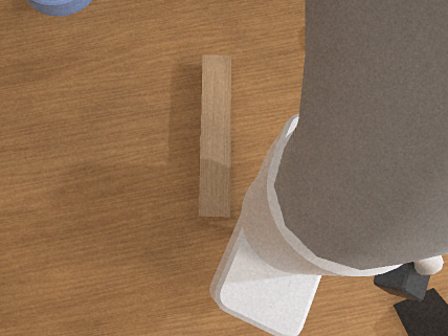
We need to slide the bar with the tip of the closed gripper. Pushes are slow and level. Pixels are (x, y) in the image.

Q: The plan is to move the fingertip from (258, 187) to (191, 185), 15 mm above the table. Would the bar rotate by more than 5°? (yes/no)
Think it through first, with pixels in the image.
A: In the image, it goes mostly left.
The center of mass is at (214, 136).
The push's line passes below the center of mass.
Pushing left, below the center of mass, turns it clockwise.
Answer: yes
